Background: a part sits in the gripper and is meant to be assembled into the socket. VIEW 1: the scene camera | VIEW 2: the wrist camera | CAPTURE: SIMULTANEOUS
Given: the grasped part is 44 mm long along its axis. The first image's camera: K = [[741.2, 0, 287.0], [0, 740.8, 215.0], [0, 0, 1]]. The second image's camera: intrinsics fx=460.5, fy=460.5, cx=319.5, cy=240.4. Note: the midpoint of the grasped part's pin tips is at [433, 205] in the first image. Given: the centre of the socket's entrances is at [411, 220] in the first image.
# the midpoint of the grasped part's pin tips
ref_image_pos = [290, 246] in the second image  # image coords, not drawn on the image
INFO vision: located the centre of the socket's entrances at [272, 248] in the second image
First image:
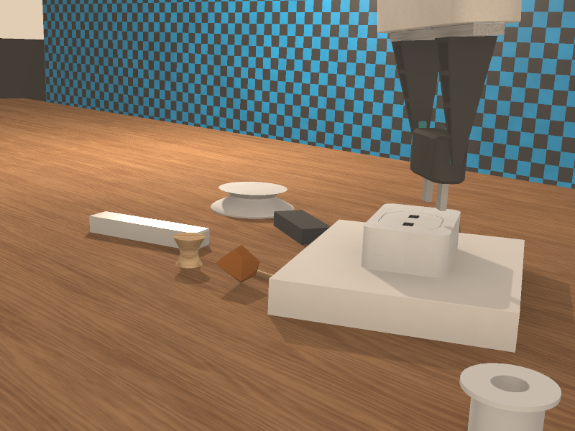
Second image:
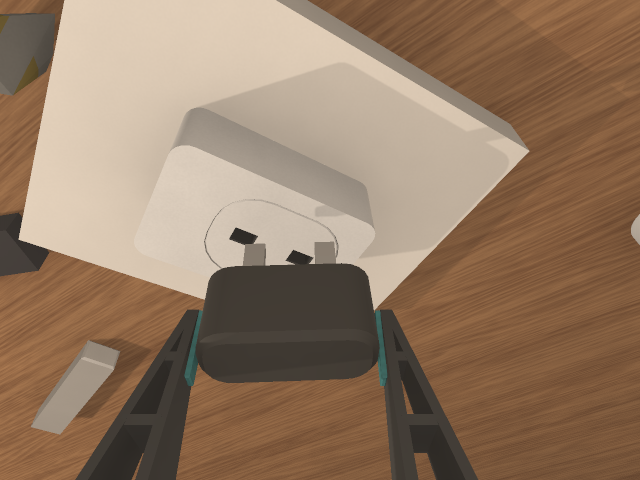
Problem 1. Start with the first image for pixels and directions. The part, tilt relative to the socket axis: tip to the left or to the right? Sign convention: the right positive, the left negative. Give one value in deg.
-0.3
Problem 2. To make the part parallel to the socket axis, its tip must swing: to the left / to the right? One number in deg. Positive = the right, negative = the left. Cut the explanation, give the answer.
0.3
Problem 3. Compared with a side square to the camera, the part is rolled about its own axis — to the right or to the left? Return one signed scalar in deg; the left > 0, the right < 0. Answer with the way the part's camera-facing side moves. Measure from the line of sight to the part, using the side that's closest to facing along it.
-23.5
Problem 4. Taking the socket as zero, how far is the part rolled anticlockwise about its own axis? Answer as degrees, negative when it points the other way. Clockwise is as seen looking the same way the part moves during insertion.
29.8
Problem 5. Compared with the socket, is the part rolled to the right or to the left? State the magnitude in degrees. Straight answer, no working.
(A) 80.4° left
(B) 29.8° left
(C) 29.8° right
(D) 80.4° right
C
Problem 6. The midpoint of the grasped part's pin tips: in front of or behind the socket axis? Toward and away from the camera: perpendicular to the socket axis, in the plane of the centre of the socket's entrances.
In front
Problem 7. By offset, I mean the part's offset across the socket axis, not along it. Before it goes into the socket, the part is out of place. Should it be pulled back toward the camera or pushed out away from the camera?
Pushed out
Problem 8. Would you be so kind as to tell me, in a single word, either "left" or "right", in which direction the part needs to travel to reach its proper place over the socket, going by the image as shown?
left
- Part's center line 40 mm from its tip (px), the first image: [439, 138]
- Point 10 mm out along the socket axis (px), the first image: [412, 204]
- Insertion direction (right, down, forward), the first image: [-0.04, 0.97, 0.23]
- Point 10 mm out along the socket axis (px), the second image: [270, 268]
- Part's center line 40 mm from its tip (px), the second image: [288, 350]
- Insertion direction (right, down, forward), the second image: [-0.03, -0.66, 0.75]
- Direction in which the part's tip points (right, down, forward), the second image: [-0.04, -0.66, 0.75]
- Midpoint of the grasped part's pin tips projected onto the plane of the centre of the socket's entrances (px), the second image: [290, 225]
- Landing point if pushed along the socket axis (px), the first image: [432, 222]
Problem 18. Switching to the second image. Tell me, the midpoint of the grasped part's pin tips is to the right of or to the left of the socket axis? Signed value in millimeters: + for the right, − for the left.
6.0
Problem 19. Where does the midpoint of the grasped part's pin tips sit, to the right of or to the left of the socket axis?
Right
